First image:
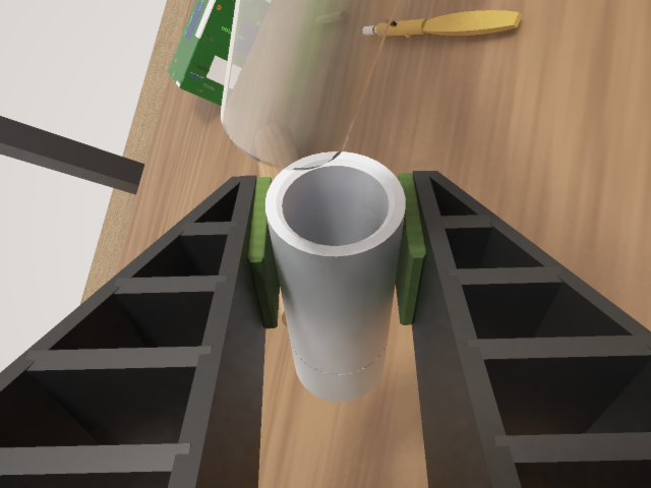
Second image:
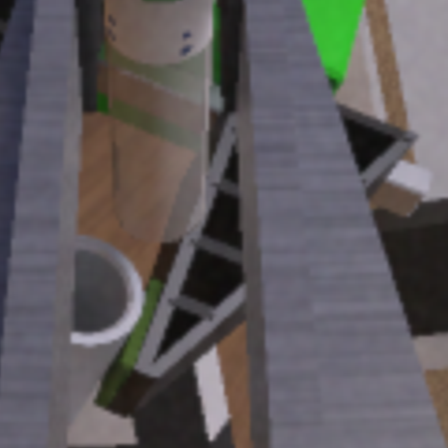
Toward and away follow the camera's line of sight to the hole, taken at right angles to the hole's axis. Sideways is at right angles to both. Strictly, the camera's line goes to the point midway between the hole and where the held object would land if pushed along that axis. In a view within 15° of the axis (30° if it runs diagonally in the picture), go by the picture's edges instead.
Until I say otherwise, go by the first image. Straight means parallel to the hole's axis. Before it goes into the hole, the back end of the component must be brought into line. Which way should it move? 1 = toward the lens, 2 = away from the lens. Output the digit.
1
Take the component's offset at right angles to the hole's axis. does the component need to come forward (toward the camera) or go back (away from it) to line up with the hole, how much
back, 6 mm
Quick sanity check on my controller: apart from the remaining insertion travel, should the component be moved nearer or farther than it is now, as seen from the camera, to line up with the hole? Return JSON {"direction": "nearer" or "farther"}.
{"direction": "farther"}
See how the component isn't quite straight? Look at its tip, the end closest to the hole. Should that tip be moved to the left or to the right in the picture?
Right
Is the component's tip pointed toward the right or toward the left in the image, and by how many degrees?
Toward the left, 16.9°
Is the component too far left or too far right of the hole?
left
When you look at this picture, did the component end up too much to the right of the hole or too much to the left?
left
